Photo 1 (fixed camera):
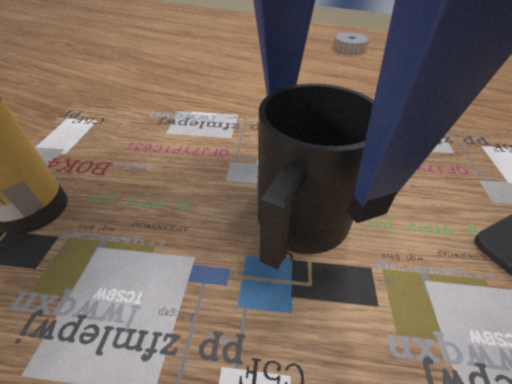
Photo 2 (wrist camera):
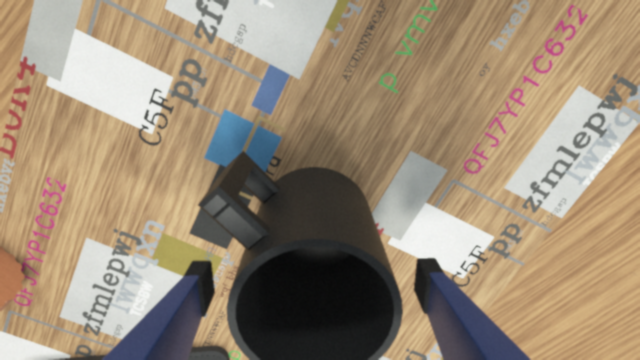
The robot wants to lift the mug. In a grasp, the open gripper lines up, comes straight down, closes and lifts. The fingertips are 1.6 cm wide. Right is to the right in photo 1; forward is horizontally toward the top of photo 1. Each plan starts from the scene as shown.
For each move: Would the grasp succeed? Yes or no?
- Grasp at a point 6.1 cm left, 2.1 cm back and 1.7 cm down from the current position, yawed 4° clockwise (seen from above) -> No
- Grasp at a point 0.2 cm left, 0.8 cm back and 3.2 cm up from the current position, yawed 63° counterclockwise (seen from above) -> No
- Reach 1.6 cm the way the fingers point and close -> Yes
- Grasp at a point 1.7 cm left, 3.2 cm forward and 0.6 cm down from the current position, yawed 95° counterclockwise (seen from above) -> No
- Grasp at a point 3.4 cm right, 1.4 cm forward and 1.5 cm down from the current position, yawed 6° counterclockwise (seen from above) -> No
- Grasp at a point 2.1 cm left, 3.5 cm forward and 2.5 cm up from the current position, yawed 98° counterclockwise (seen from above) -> No
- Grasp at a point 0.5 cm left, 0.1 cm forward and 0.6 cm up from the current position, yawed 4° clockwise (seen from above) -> Yes
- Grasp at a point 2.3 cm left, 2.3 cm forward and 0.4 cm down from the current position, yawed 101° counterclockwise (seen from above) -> No
